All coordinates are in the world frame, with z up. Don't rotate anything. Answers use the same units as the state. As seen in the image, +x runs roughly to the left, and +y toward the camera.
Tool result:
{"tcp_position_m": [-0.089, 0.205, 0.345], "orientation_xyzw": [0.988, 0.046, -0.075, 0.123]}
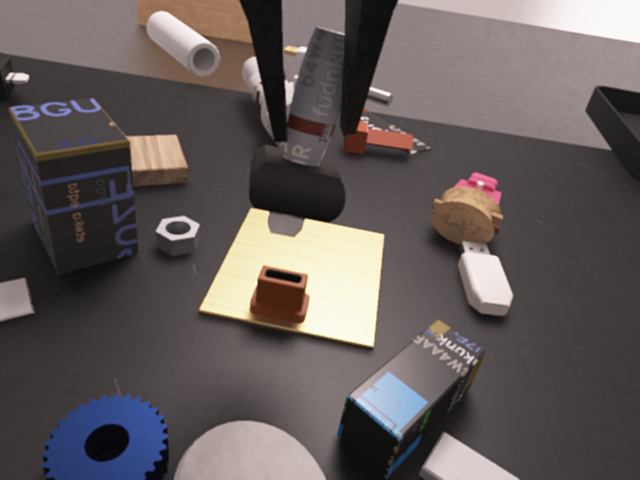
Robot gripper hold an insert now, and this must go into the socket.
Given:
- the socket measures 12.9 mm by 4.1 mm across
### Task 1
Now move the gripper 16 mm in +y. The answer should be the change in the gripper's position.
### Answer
[0.000, 0.016, 0.000]
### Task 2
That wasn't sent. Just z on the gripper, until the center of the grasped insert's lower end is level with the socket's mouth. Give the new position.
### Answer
[-0.089, 0.205, 0.318]
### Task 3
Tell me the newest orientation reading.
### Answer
[0.988, 0.046, -0.075, 0.123]
